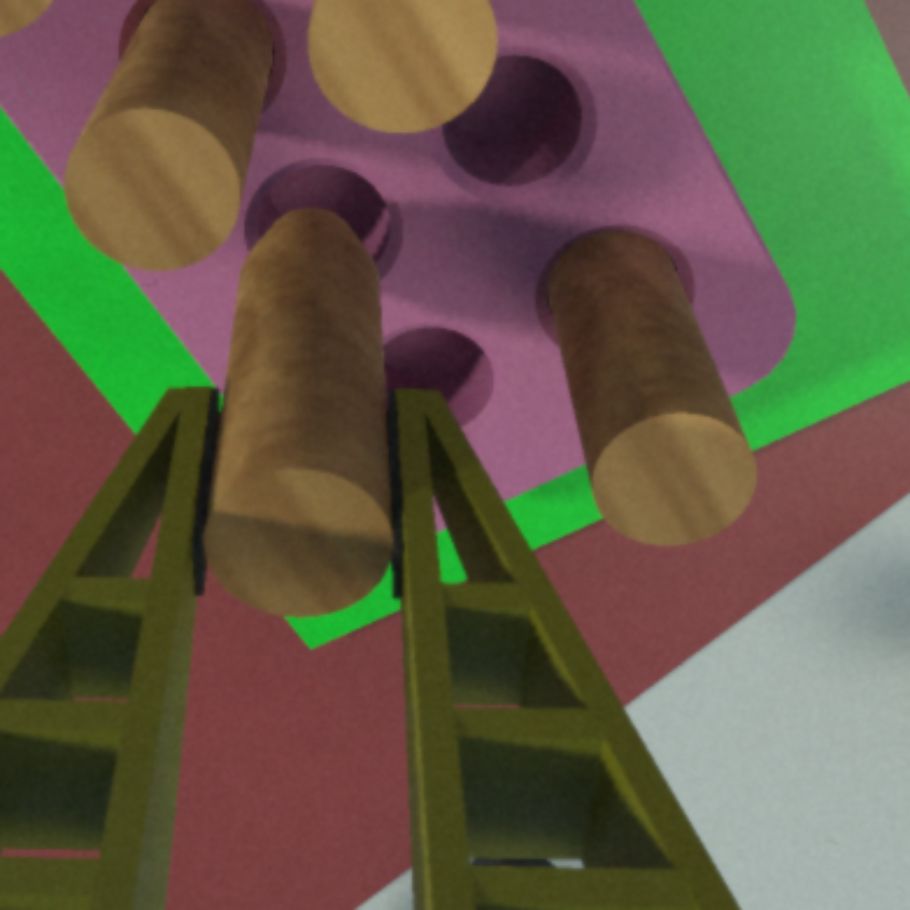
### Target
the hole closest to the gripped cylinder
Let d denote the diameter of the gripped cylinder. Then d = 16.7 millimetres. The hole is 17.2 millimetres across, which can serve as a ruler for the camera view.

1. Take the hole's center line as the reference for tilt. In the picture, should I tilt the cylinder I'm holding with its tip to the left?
No

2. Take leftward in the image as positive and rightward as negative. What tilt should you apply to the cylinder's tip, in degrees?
-2°

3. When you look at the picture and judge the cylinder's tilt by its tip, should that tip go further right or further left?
The tip should go further right.

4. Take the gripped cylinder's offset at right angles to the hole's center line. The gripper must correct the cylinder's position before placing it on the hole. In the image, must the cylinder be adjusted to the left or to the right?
To the right

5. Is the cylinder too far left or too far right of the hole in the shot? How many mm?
Left, 1 mm

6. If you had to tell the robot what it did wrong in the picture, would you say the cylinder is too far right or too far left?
I'd say it's too far left.
